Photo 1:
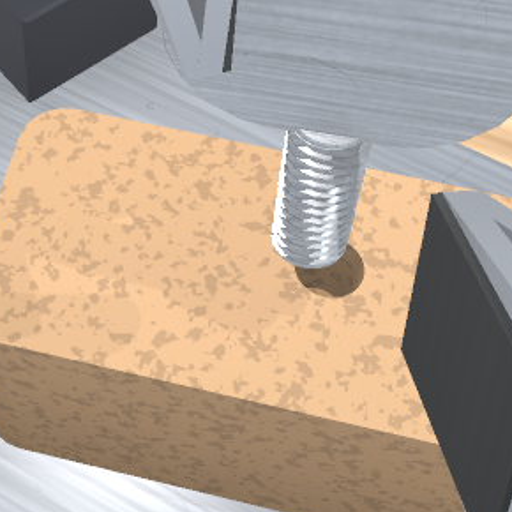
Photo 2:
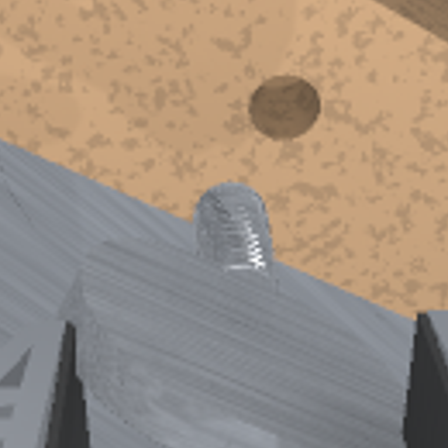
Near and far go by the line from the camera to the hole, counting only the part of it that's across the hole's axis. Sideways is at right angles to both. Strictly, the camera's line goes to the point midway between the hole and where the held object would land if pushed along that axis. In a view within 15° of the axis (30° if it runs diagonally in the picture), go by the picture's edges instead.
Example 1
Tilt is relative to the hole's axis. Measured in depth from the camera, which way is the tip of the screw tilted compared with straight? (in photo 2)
Away from the camera
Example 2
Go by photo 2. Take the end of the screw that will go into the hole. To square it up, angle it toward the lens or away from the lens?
Toward the lens
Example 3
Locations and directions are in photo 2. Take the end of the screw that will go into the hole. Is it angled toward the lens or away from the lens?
Away from the lens
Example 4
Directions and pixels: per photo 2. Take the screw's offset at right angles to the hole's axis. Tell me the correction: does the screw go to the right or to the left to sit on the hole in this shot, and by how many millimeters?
To the right, 9 millimeters
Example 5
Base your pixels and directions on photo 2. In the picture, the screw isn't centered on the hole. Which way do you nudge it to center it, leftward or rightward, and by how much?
Rightward, 9 mm
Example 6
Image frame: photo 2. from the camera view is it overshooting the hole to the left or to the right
to the left
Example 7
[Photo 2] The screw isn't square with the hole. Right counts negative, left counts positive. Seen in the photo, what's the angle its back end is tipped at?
-1.7°
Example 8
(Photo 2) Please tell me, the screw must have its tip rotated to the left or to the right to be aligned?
To the right.
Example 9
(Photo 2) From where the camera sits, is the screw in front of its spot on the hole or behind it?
behind
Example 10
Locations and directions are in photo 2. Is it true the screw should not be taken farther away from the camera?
Yes
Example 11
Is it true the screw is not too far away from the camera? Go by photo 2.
No
